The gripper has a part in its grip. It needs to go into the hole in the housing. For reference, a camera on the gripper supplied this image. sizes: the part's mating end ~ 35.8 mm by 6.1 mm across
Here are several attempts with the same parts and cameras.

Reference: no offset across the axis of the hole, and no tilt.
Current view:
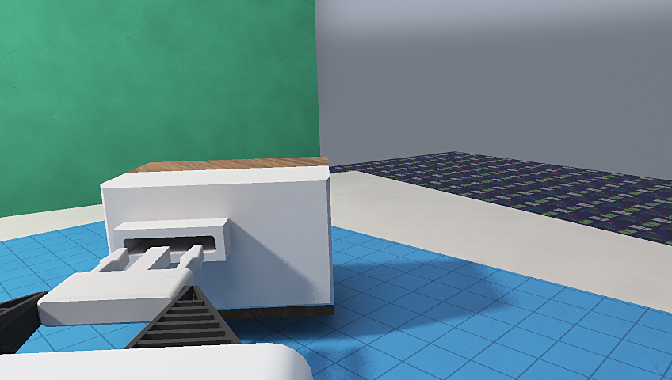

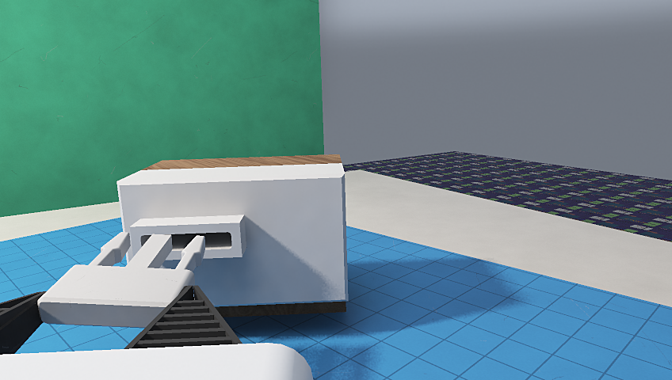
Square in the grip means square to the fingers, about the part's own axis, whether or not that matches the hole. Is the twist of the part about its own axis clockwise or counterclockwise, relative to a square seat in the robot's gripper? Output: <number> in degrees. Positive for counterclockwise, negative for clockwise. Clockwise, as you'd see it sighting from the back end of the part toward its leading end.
-5
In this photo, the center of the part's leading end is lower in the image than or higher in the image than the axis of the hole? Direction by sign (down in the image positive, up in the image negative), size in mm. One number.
-4.3
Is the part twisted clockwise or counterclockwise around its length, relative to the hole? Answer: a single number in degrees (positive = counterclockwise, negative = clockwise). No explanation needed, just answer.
-5
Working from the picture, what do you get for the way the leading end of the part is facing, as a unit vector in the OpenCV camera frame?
[-0.01, -0.33, 0.94]

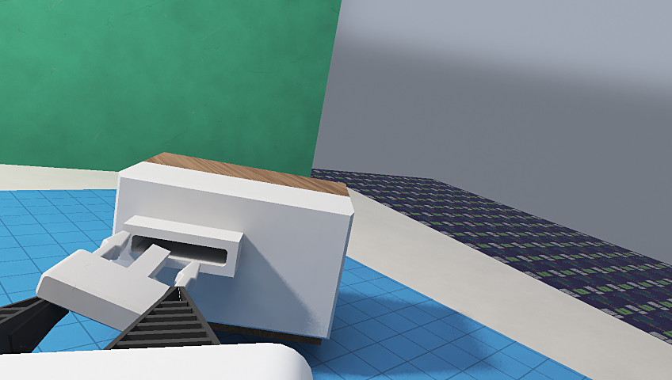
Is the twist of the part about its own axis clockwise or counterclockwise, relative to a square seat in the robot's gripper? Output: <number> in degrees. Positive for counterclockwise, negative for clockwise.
-28
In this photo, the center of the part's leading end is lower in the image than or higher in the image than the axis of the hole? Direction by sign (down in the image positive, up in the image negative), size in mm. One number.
+0.6
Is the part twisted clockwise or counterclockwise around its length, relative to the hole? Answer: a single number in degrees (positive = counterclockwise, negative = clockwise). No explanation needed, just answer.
-15
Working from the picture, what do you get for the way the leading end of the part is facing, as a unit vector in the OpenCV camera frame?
[-0.03, -0.21, 0.98]
